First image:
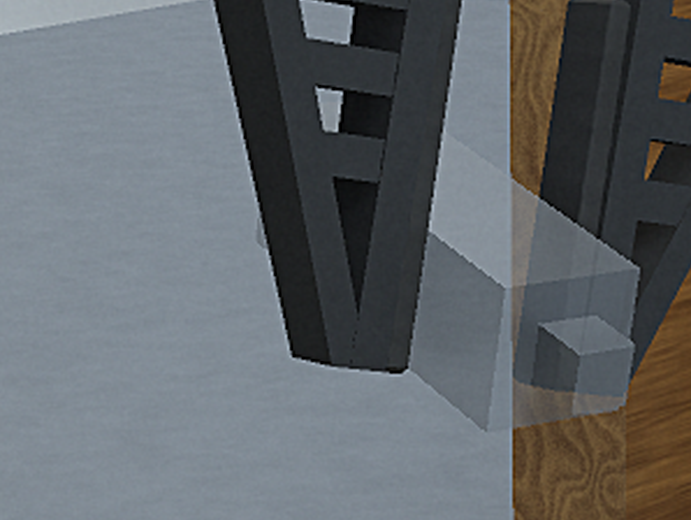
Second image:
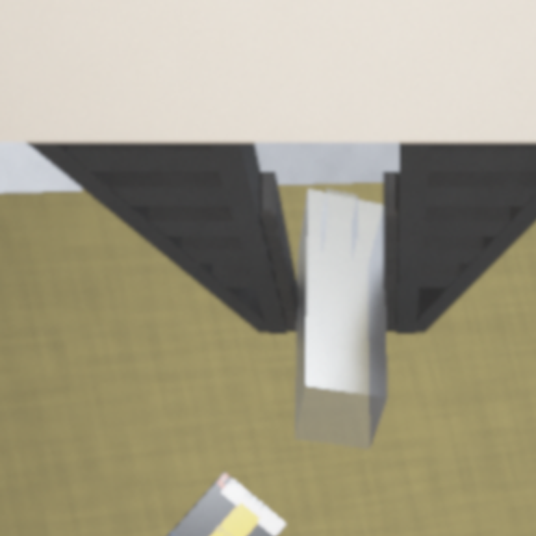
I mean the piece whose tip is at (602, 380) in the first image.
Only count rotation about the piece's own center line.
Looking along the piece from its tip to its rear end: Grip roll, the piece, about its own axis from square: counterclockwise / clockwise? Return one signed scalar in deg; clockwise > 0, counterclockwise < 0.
-13.7
